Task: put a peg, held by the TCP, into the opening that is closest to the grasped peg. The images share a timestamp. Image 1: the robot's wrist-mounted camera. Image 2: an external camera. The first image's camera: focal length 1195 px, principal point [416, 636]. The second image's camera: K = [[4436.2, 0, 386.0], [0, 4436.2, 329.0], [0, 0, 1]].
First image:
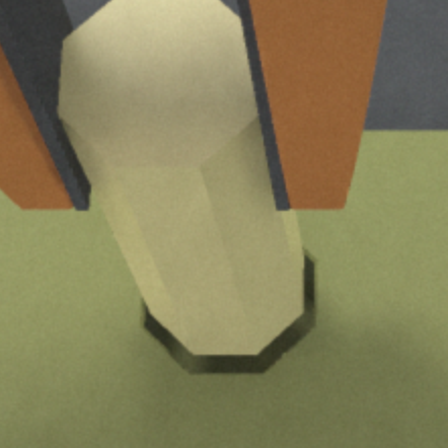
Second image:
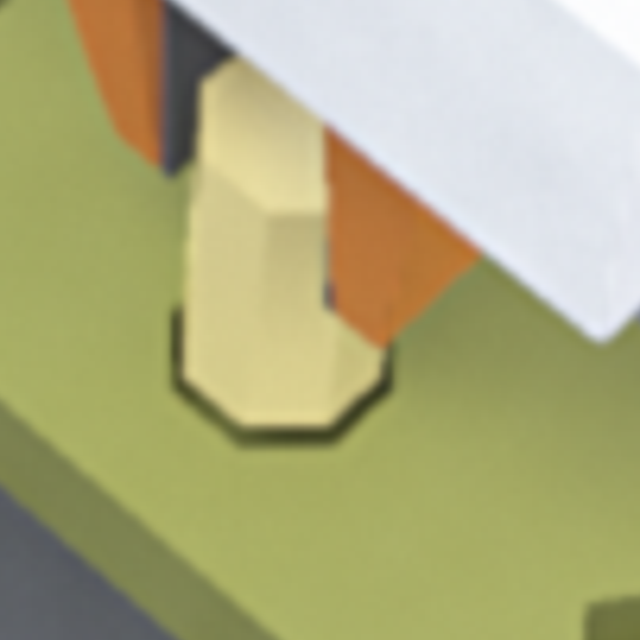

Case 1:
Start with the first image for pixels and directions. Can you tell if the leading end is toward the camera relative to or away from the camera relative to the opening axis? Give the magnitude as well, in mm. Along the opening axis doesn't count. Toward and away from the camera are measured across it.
0 mm

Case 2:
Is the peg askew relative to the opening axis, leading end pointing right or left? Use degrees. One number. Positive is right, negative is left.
0.4

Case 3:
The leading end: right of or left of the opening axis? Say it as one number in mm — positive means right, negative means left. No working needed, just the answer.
0

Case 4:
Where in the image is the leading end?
[227, 284]

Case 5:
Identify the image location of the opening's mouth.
[229, 293]

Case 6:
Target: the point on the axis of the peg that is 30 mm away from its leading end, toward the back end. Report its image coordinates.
[175, 121]

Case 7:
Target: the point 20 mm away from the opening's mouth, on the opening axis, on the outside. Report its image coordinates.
[199, 195]

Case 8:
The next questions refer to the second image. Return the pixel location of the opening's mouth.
[281, 349]

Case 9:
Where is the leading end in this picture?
[280, 341]

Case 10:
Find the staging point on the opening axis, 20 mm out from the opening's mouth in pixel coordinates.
[295, 233]

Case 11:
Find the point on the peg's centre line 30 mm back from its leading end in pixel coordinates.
[303, 162]

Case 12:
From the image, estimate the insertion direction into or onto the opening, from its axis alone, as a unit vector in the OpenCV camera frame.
[-0.08, 0.51, 0.86]

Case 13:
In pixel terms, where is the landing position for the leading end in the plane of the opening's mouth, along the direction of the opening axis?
[279, 350]

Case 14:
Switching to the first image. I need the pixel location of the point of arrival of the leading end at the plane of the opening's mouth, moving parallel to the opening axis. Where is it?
[229, 291]
